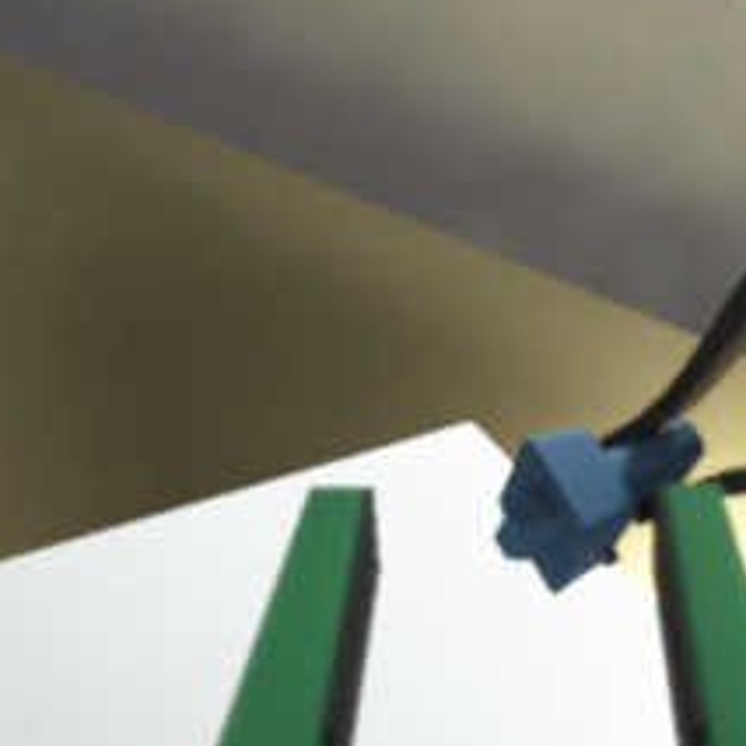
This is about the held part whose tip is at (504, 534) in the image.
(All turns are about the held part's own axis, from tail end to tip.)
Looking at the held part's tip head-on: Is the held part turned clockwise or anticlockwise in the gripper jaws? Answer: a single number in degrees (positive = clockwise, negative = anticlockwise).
-14
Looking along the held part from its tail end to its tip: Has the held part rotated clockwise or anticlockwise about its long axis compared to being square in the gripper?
Clockwise
